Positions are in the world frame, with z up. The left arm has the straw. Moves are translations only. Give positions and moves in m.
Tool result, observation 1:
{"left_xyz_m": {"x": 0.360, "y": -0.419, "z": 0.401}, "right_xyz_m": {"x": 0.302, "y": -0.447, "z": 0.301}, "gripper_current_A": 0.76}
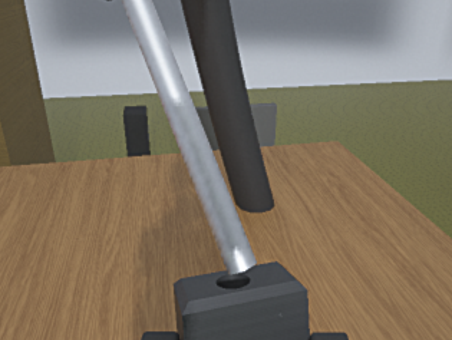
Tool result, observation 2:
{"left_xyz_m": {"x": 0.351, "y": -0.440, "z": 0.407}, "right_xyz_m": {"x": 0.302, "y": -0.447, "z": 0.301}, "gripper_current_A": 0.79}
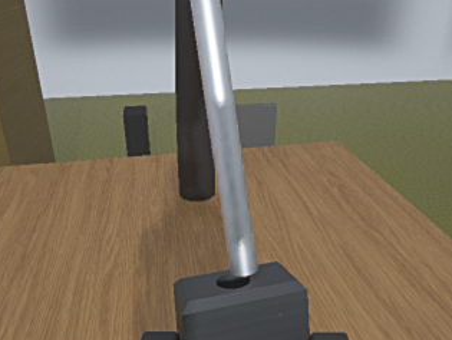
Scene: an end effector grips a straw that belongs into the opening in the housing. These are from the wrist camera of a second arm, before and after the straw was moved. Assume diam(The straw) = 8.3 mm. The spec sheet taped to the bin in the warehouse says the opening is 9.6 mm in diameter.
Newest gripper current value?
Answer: 0.79 A

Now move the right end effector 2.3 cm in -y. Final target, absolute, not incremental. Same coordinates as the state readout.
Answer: {"x": 0.302, "y": -0.470, "z": 0.301}
